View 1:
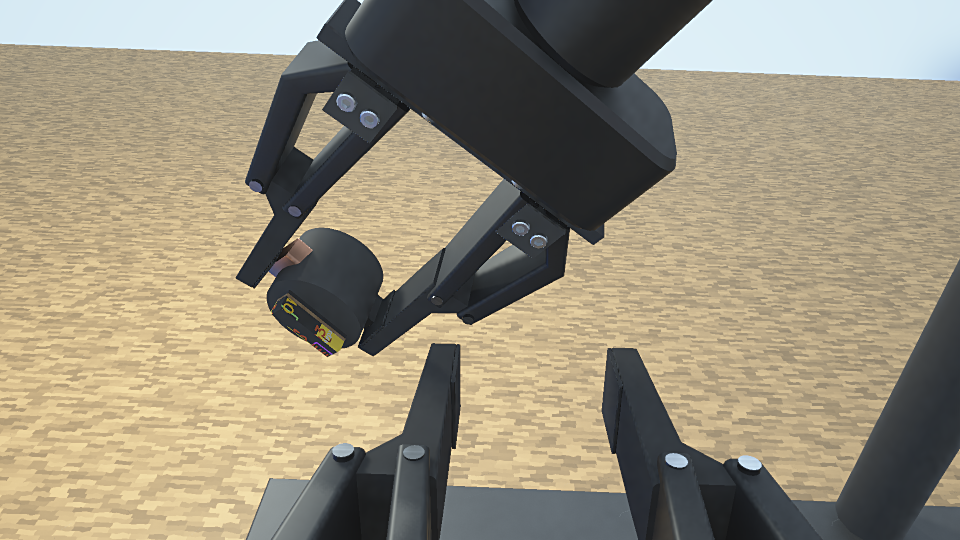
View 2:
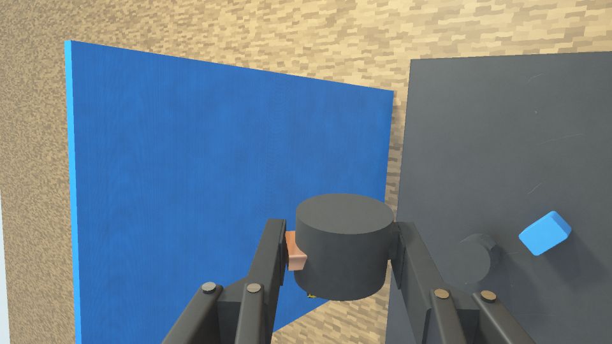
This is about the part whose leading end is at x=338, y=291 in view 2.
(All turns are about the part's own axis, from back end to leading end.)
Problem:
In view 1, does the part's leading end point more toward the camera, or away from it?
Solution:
Toward
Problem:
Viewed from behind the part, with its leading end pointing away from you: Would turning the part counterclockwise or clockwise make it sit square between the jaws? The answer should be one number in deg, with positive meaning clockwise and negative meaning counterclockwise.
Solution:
+11
